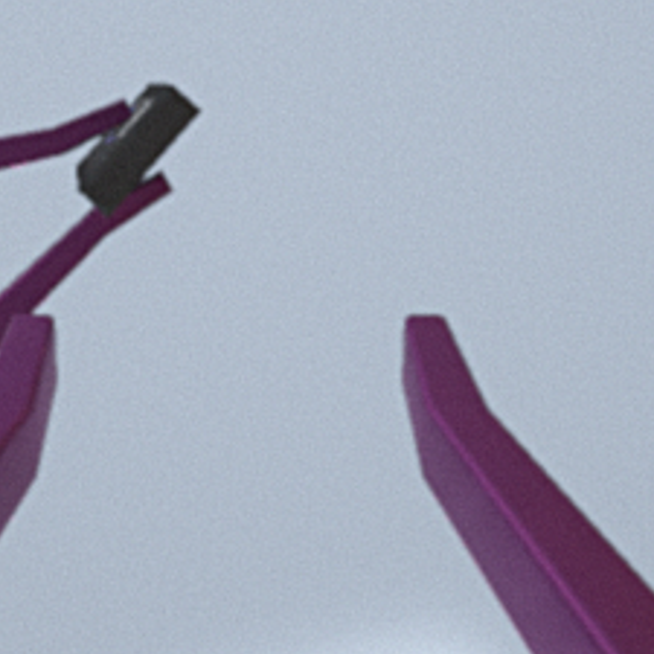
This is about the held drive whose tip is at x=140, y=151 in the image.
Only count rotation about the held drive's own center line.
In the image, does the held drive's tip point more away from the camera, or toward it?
Toward
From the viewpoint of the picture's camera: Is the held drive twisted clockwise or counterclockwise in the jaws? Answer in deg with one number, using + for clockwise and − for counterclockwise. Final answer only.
-20
